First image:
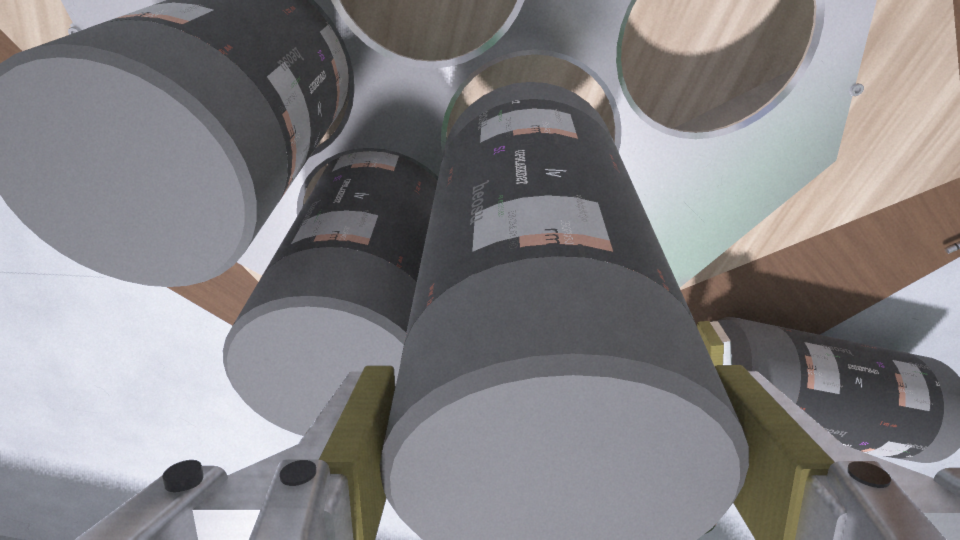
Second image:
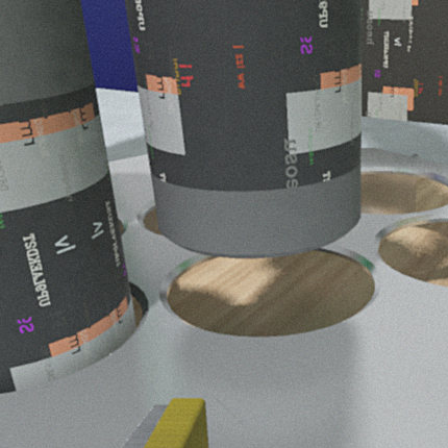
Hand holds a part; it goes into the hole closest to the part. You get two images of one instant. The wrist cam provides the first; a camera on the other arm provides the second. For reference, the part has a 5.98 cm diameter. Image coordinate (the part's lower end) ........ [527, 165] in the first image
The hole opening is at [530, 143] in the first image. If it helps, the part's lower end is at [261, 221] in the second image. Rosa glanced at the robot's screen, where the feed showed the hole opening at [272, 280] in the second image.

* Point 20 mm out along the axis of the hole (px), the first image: [533, 165]
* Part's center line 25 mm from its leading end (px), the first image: [531, 199]
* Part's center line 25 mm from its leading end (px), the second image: [255, 137]
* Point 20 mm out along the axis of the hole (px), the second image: [268, 220]
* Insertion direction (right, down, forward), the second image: [0.01, 0.90, 0.44]
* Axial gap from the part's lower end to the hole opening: 19.7 mm
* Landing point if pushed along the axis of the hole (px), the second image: [265, 279]
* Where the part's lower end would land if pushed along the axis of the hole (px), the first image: [524, 144]
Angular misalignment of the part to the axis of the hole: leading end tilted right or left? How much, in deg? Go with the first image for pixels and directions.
0 degrees
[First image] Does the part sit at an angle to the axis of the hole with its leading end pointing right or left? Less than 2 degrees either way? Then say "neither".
neither
